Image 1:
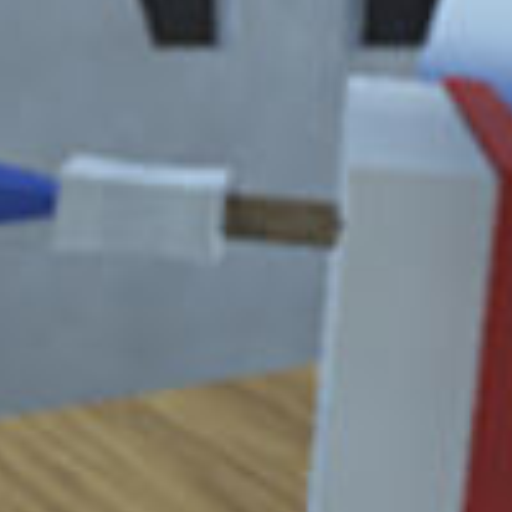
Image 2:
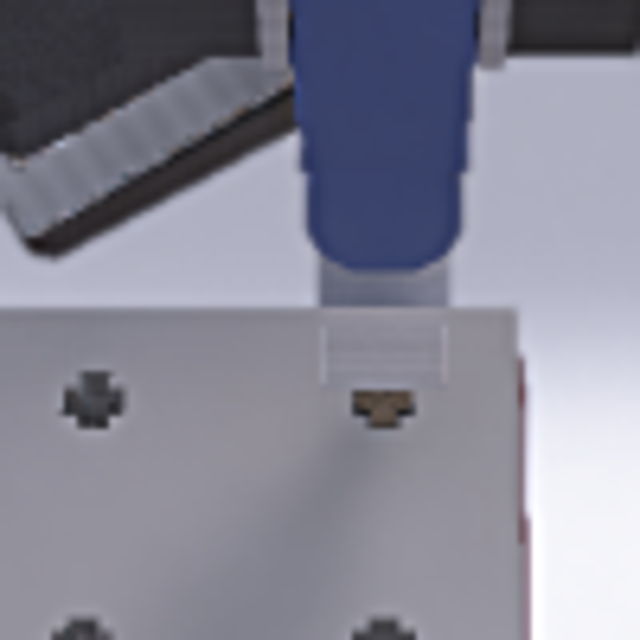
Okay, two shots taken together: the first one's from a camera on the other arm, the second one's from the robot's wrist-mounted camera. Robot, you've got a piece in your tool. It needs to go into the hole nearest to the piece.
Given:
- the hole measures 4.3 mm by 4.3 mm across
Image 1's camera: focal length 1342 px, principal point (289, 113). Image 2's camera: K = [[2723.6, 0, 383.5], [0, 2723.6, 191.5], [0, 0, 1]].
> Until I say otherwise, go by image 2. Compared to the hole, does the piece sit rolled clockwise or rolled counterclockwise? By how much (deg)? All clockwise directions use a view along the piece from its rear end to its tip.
Can't tell exactly from this view: probably between 11 degrees clockwise and 17 degrees counterclockwise. I'd look again from closer, or from another side.
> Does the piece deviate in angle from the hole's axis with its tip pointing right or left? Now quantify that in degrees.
0 degrees
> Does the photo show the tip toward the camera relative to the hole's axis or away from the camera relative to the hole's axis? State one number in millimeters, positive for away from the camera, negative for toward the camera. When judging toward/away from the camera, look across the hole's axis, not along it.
0.0
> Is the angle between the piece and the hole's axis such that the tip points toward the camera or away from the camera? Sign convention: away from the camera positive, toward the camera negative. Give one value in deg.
0
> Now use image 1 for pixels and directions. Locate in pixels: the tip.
(339, 226)
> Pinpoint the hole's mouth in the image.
(341, 225)
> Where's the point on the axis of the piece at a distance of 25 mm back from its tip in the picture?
(59, 200)
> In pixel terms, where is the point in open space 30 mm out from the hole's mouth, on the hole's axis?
(6, 194)
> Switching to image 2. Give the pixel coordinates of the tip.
(384, 399)
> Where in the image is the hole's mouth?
(383, 400)
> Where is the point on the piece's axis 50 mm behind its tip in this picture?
(384, 64)
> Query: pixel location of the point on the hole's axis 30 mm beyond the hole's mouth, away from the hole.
(380, 221)
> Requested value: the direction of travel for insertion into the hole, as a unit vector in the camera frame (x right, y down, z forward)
[0.01, 0.43, 0.90]
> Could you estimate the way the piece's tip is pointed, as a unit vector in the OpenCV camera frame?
[0.00, 0.43, 0.90]
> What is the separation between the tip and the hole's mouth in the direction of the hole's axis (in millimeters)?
0.2 mm
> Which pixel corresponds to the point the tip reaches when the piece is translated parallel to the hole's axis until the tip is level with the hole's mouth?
(384, 400)
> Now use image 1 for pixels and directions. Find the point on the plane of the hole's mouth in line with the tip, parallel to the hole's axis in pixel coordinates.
(341, 226)
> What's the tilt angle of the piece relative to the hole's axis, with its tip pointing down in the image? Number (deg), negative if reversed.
0
